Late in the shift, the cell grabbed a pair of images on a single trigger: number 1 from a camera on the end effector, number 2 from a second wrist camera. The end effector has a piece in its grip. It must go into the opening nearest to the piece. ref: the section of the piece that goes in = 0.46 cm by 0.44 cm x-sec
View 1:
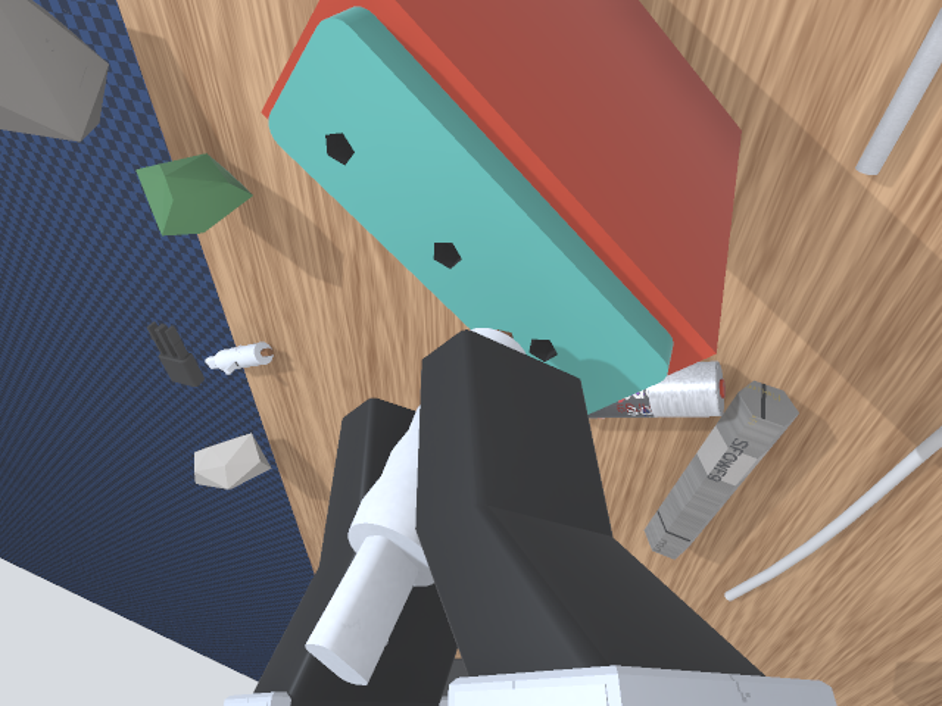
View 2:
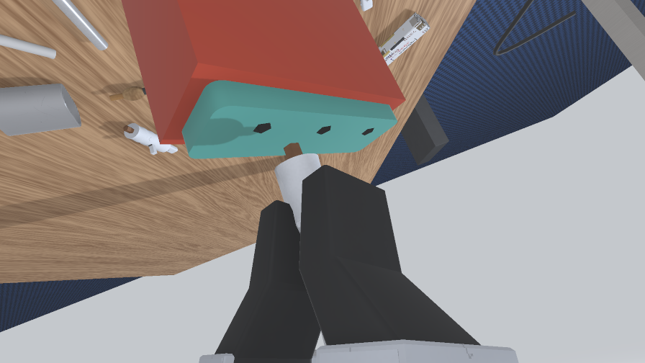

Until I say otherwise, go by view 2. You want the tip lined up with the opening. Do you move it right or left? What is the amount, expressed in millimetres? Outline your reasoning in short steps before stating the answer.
Tip at (291, 146), opening at (262, 128)
Gap along the axis ≈ 5.7 mm
Pushed straight in, it lands at (284, 129)
Its miss has a component of 19.9 px right
Scale that way ≈ 3.52 px/mm
Offset = 19.9 / 3.52 = 5.7 mm
=> left, 5.7 mm
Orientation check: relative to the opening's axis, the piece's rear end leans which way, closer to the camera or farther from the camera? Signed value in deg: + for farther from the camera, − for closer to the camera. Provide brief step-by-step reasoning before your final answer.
If it were straight, the piece would be seen about 67° from end-on
It's seen about 68° from end-on
Its rear end leans 68 - 67 = 1° farther from the camera, so its tip points closer to the camera
=> 1
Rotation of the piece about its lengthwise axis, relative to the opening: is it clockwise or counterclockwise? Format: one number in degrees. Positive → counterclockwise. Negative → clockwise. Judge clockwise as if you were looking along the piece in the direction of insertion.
-12
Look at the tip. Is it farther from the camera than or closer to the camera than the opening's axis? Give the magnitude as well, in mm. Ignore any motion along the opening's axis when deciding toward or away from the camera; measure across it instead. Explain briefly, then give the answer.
View 2: tip at (291, 146), opening at (262, 128)
View 1: tip at (503, 339), opening at (542, 349)
Let g be the gap along the axis, d the offset away from view 2's camera, and s the offset to the right in view 2
s ≈ 5.6 mm
In view 2 it looks 7.4 mm out along the axis: 0.88 g + 0.47 d - 0.02 s = 7.4
In view 1 it looks 1.0 mm out along the axis: 0.67 g - 0.72 d + 0.17 s = 1.0
Solving: g = 5.7 mm, d = 5.3 mm
=> farther, 5.3 mm
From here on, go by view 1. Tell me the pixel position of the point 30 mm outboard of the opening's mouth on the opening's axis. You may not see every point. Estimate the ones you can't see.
(485, 478)
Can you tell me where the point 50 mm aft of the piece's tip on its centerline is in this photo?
(363, 612)
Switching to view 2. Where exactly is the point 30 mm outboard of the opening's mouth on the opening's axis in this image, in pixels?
(300, 229)
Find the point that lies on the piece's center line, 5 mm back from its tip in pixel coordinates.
(296, 161)
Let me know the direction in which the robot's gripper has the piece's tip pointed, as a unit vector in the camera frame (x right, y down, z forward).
[-0.35, -0.91, 0.23]
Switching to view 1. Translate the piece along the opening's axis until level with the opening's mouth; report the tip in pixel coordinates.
(513, 319)
